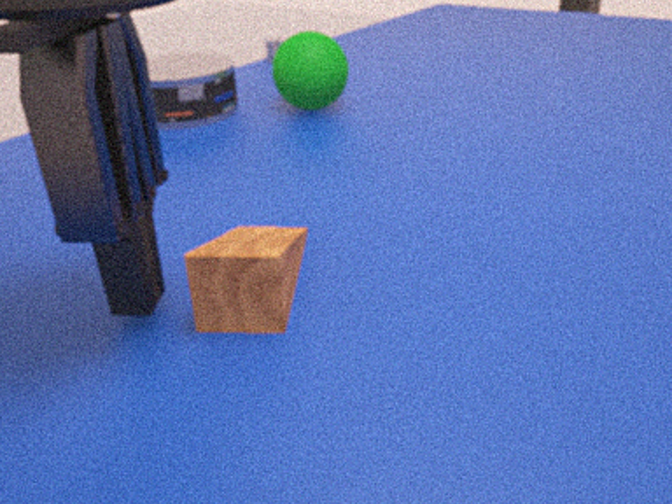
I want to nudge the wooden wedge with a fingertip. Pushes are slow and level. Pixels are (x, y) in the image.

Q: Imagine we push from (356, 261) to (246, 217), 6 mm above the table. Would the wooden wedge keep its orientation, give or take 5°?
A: No.
